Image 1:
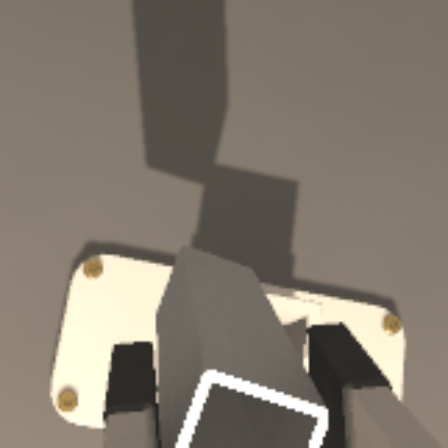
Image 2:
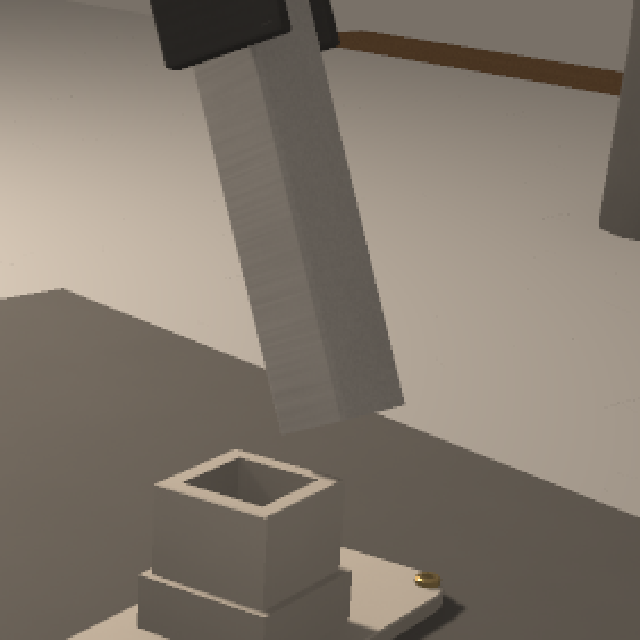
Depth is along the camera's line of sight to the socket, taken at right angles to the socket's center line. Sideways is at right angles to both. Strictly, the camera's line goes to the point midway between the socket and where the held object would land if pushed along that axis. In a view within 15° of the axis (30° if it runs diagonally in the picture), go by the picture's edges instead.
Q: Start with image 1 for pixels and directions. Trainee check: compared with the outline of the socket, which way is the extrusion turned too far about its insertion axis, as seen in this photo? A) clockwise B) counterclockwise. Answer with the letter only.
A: A
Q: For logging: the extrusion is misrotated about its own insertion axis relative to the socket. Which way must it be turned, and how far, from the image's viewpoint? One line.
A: counterclockwise 8 degrees
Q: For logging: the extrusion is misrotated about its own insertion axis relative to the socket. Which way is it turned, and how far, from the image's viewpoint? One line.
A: clockwise 8 degrees
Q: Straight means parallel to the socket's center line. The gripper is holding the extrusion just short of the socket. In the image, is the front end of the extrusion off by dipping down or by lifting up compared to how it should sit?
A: up
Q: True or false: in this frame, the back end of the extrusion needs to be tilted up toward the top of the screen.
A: True
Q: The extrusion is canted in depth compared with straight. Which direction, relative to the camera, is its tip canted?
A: Away from the camera
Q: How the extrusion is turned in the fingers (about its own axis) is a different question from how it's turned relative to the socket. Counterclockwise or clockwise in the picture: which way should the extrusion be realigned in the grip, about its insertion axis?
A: counterclockwise
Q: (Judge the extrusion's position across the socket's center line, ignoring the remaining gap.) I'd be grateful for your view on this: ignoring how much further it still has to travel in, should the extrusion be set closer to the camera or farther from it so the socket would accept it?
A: farther
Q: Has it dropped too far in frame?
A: No
